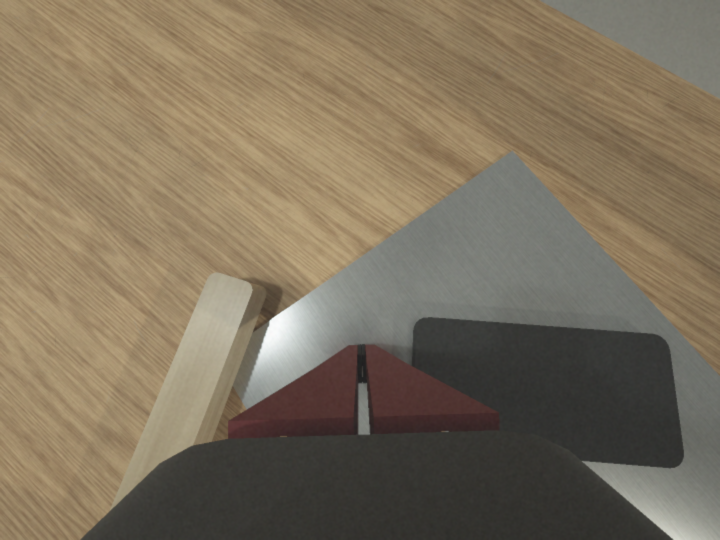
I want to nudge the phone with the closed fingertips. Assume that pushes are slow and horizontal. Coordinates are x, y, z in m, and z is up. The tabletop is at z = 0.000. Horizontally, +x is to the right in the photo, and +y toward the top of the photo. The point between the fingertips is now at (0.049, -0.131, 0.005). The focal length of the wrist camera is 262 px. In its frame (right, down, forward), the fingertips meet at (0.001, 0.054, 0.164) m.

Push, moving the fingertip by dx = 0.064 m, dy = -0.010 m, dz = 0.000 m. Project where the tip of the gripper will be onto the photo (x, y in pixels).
(465, 374)

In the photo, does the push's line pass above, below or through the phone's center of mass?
Through it

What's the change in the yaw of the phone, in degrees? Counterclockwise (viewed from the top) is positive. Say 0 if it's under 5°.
0
